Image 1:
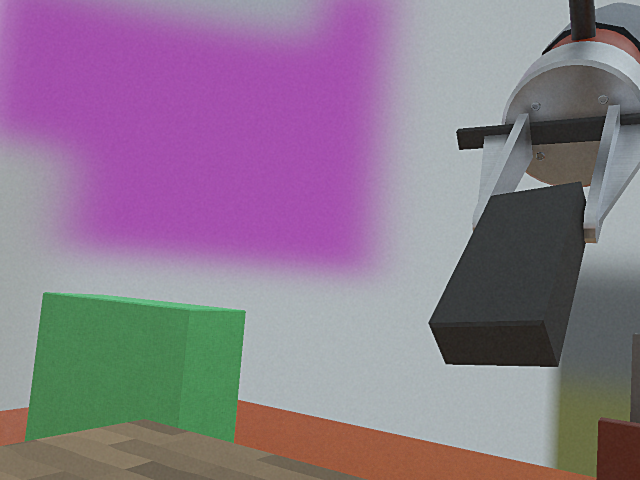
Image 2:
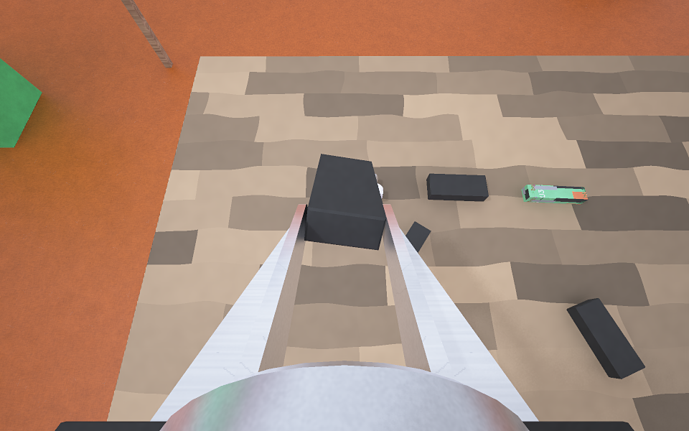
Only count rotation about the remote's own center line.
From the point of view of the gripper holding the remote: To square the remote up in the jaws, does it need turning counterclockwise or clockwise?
Counterclockwise

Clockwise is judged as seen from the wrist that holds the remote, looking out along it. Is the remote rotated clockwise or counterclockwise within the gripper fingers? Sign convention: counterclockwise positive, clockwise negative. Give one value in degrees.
-9

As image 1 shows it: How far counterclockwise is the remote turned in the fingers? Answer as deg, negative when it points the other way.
9

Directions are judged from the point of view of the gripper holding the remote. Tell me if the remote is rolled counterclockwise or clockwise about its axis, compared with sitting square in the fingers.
Clockwise
